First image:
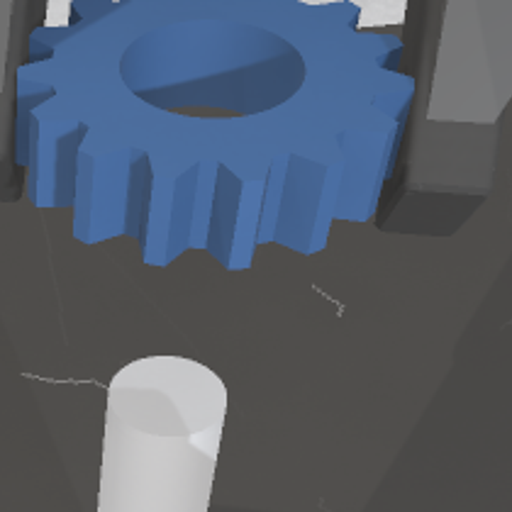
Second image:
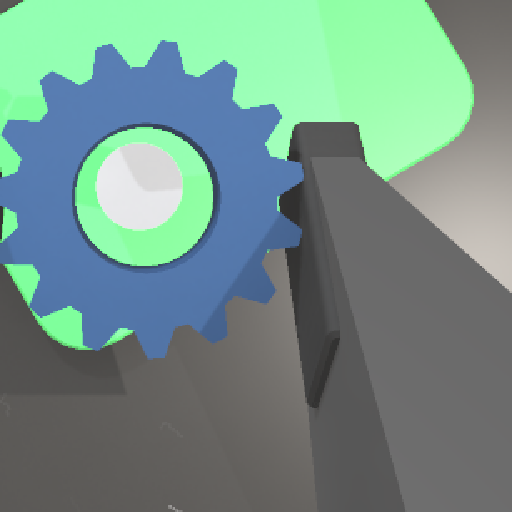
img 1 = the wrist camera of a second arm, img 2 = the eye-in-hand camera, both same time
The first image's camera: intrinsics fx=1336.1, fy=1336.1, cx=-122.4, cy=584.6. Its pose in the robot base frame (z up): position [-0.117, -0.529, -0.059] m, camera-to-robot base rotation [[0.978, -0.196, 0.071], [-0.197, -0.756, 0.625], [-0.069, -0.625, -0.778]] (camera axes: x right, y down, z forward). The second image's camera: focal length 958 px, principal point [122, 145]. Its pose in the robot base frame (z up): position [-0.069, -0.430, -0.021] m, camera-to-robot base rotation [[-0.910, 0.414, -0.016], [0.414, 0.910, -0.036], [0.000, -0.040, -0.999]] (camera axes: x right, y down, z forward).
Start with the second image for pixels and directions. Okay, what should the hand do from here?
It's lined up and straight, so push it straight on.
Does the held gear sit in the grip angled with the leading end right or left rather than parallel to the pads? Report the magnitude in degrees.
0°
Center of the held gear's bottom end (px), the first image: [199, 154]
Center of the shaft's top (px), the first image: [167, 395]
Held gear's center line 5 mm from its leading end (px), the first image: [206, 105]
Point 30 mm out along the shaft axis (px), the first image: [200, 154]
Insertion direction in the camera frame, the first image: [0.07, 0.62, 0.78]
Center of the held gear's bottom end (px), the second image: [144, 196]
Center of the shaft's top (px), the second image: [139, 186]
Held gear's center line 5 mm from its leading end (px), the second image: [145, 197]
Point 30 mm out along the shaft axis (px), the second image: [144, 187]
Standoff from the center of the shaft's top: 29 mm
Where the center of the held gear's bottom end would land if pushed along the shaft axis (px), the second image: [139, 193]
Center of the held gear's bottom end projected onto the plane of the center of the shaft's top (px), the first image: [167, 388]
